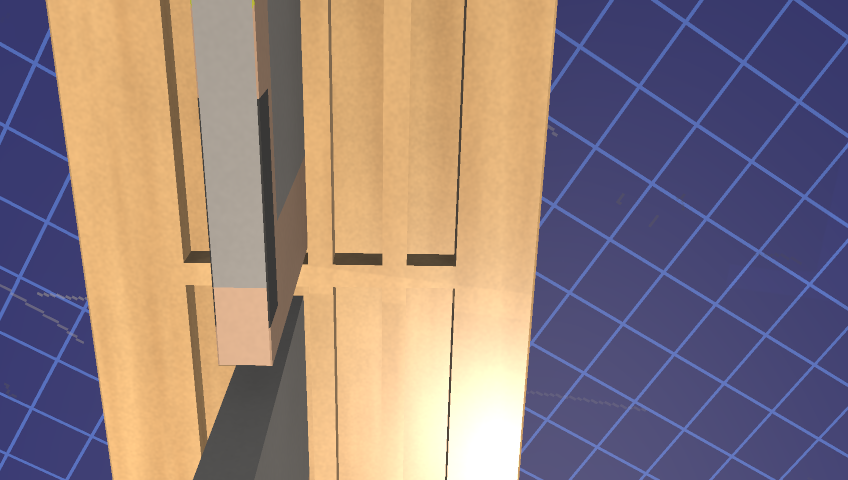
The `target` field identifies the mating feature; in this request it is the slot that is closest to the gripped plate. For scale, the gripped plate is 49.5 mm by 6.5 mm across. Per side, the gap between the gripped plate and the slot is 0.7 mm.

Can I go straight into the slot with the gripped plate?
Yes. It's lined up and straight, so guide it straight in.
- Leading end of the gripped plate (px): (288, 426)
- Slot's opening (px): (289, 421)
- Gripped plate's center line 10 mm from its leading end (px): (280, 463)
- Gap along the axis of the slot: 1 mm
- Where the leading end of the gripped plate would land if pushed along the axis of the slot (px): (289, 422)
